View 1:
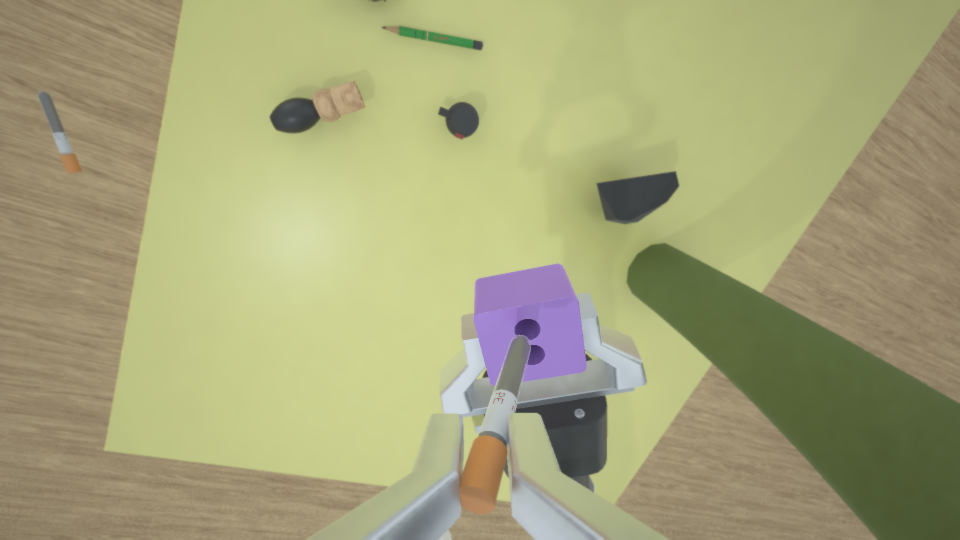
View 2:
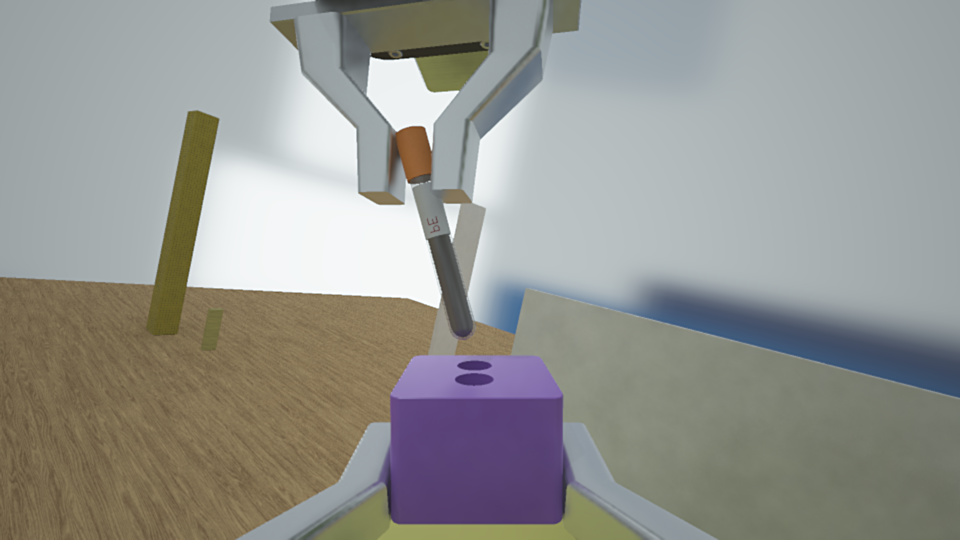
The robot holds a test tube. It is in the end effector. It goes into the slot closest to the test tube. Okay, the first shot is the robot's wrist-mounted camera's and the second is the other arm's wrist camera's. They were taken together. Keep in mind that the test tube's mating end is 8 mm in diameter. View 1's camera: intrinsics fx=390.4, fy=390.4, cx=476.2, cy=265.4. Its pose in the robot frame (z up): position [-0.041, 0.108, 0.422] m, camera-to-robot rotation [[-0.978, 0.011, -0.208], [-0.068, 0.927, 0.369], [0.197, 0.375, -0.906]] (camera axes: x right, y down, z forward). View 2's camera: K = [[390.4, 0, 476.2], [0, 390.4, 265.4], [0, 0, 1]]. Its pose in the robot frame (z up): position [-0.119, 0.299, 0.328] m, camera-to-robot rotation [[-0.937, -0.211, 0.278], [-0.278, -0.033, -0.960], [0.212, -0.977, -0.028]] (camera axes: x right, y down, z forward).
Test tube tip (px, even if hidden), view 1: (522, 339)
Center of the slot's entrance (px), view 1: (527, 329)
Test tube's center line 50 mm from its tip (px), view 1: (489, 449)
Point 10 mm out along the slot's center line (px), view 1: (530, 345)
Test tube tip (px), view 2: (465, 339)
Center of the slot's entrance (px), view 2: (474, 365)
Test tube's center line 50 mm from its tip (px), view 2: (422, 178)
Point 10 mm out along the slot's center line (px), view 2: (474, 331)
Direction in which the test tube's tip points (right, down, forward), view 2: [0.26, 0.97, -0.01]
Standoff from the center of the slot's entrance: 8 mm
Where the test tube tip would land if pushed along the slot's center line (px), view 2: (465, 364)
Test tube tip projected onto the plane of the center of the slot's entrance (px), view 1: (520, 328)
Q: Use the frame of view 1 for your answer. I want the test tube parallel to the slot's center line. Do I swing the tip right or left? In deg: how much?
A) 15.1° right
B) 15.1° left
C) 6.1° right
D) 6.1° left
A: B
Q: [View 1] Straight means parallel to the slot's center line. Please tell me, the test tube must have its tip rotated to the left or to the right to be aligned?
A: To the left.
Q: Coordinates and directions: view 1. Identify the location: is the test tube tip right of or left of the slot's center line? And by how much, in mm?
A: Left, 3 mm
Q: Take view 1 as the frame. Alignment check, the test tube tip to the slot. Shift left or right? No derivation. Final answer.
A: Right
